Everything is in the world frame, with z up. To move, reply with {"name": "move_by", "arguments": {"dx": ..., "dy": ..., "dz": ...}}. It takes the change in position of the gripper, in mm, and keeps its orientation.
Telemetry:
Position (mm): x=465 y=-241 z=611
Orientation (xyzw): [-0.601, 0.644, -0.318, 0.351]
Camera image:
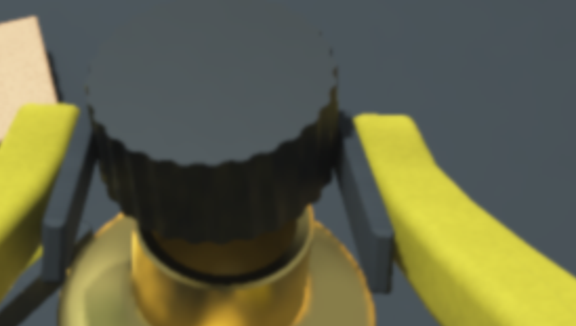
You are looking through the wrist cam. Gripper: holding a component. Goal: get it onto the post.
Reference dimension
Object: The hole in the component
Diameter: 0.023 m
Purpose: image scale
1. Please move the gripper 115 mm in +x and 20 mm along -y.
{"name": "move_by", "arguments": {"dx": 115, "dy": -20, "dz": 0}}

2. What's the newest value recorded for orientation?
[-0.601, 0.644, -0.318, 0.351]
